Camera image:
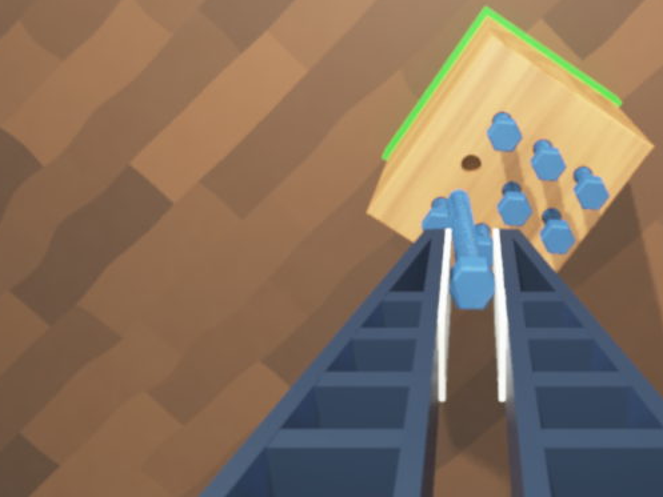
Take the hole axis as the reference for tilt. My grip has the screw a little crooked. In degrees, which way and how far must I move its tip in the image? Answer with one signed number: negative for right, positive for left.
-5°

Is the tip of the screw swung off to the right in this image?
No.

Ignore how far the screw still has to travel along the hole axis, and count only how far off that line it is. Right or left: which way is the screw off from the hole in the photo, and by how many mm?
Left, 2.9 mm

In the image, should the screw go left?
No

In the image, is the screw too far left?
Yes

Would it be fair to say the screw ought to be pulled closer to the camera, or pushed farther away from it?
pushed

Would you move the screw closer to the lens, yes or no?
No

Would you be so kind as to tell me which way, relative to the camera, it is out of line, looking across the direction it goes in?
Toward the camera
